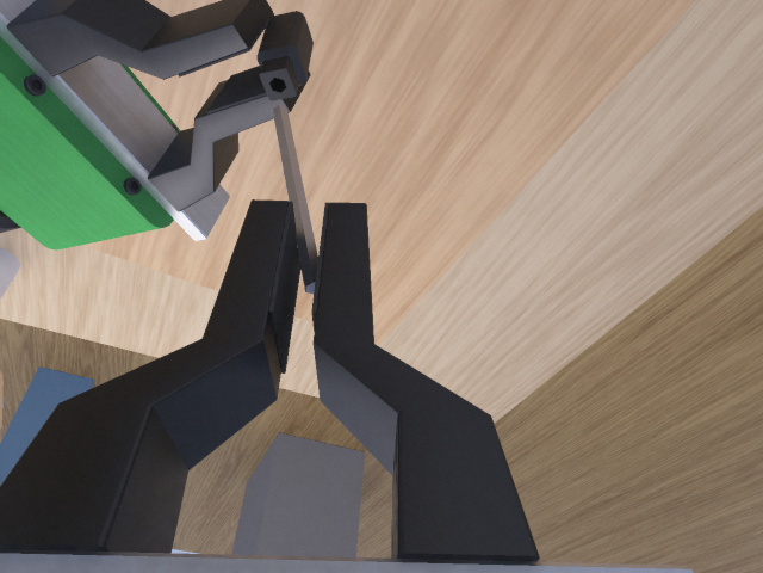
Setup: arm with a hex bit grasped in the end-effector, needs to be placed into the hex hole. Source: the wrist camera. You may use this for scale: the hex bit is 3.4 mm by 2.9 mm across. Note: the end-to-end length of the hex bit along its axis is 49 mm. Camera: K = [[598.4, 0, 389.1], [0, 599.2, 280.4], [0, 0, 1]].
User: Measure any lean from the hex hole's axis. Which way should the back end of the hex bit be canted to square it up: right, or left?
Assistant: It should be canted left.
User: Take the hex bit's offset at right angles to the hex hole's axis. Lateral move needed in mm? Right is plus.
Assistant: -2 mm
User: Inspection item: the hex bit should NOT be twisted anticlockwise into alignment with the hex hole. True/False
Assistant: False
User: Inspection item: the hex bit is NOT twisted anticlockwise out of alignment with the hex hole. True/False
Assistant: True
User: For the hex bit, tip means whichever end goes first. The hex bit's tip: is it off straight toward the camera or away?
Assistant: Away, by 5°.
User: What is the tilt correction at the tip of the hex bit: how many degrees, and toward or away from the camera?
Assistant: 5° toward the camera
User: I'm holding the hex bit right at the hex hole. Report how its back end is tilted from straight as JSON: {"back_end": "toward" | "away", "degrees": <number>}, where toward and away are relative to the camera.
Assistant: {"back_end": "toward", "degrees": 5}
